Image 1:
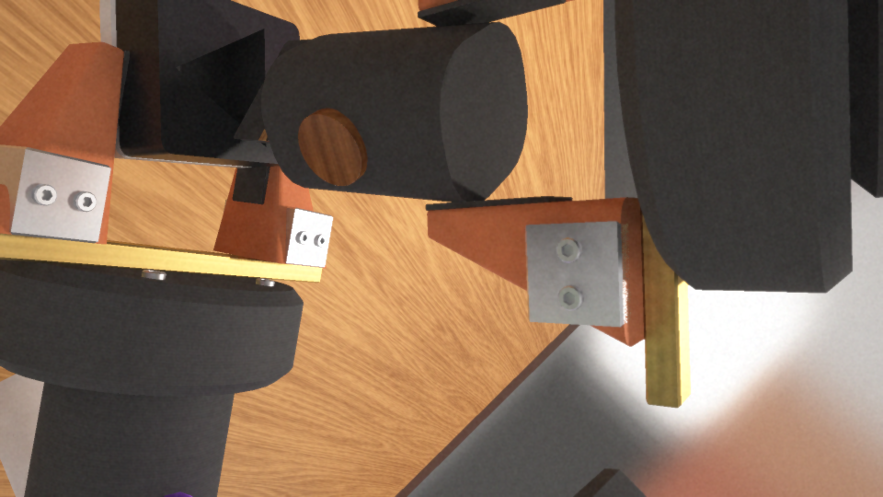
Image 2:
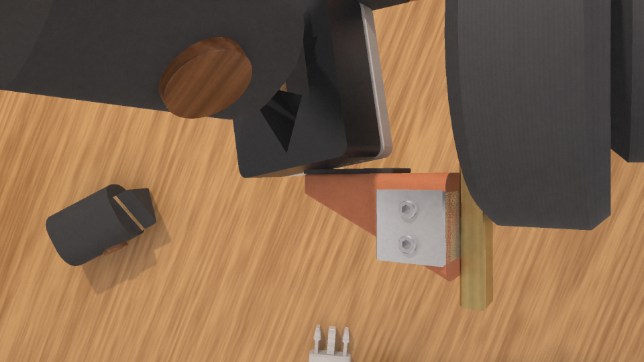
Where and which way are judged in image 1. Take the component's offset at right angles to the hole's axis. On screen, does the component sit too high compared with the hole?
No
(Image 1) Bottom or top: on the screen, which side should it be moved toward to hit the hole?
top
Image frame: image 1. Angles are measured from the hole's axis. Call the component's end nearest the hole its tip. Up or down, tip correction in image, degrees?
Down 5°
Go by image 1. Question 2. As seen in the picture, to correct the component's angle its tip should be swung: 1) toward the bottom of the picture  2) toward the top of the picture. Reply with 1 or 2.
1
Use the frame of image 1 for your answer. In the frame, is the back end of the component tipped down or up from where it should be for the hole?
down
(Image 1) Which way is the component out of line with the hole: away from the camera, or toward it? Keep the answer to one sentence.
It is out of line away from the camera.
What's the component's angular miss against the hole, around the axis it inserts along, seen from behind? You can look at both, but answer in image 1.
29 degrees counterclockwise
